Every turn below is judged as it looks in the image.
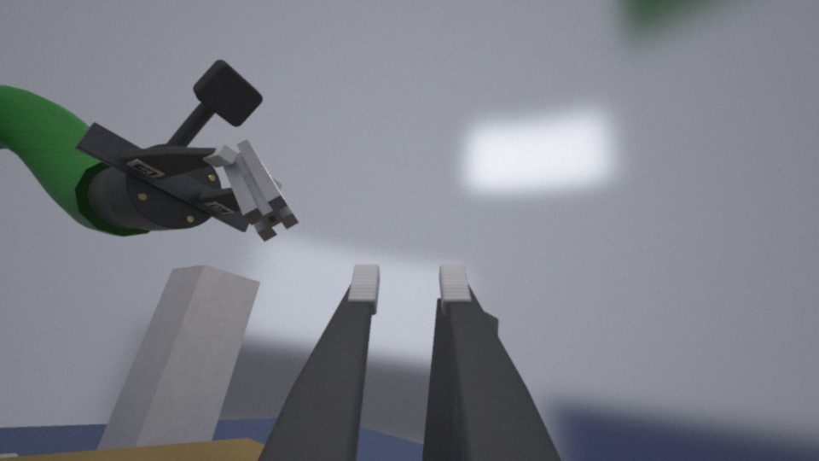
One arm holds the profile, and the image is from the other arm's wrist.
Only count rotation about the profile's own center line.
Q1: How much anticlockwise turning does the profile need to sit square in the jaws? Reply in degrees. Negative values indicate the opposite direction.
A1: 21
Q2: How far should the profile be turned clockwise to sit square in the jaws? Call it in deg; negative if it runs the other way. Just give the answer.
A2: -21
